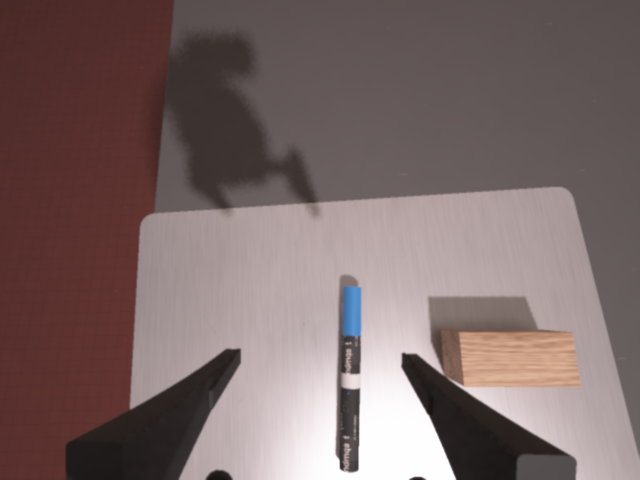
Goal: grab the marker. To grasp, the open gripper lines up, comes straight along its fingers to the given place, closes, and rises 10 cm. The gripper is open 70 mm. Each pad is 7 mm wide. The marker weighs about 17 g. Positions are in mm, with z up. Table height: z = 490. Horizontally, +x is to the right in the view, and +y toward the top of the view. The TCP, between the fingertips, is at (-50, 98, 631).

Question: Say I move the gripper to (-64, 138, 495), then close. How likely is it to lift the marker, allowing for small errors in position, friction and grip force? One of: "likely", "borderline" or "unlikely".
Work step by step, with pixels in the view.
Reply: Open fingertips: (266, 286) and (345, 288)
Their height above the table: 5 mm
Way in: a finger hits the marker at (352, 294).
Answer: unlikely

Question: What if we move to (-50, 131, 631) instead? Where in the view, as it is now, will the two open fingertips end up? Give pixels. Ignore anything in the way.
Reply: (245, 279) and (397, 282)

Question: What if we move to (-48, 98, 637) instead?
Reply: (243, 357) and (410, 362)

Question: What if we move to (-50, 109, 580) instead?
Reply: (262, 324) and (378, 327)

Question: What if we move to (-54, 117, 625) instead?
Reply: (237, 311) and (386, 314)
